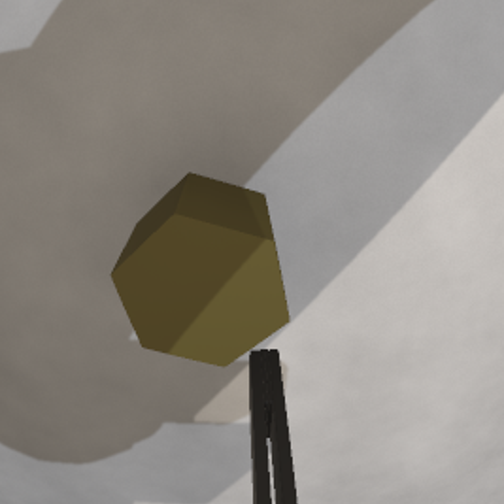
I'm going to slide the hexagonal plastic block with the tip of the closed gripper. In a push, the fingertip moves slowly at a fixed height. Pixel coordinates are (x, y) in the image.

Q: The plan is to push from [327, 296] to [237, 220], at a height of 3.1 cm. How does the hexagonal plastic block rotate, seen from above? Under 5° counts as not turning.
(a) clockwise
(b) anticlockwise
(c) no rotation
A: b
